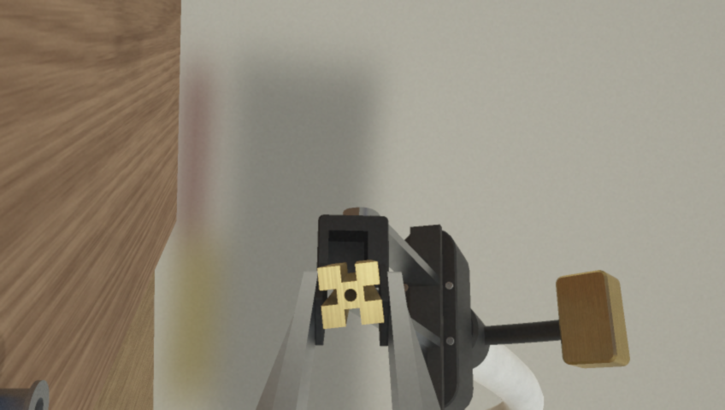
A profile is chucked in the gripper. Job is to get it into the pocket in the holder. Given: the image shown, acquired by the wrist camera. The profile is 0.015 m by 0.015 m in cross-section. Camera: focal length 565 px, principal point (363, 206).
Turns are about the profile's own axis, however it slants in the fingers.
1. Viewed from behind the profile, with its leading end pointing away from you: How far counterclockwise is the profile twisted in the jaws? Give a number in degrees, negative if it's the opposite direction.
+7

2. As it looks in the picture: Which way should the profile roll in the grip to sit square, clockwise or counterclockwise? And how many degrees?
Clockwise, 7°

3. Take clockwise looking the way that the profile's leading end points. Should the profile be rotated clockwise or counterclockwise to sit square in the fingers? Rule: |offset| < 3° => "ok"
Clockwise

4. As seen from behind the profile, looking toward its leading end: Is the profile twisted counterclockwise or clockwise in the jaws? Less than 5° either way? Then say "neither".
Counterclockwise
